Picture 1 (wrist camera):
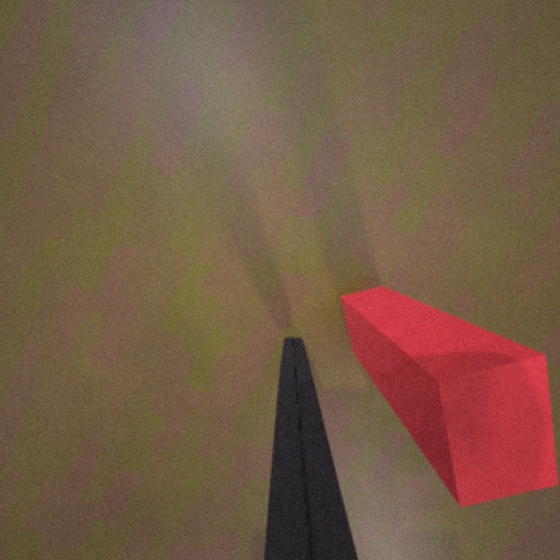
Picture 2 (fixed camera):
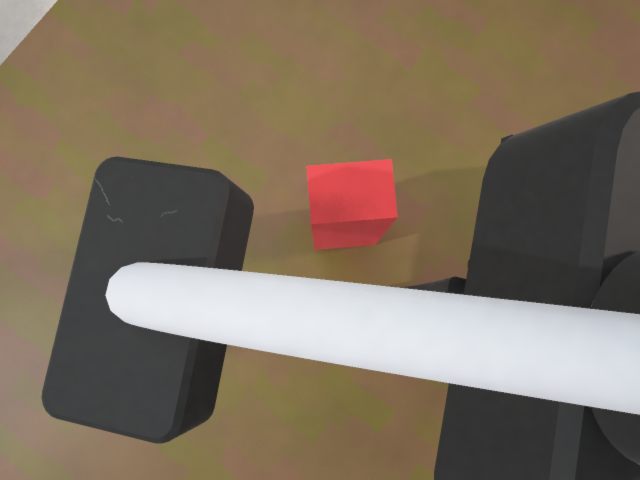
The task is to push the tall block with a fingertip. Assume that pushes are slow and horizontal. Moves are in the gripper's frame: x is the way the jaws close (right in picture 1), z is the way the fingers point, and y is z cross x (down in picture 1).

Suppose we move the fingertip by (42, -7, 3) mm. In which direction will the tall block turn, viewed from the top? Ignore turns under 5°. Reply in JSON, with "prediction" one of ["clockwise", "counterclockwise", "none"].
{"prediction": "counterclockwise"}
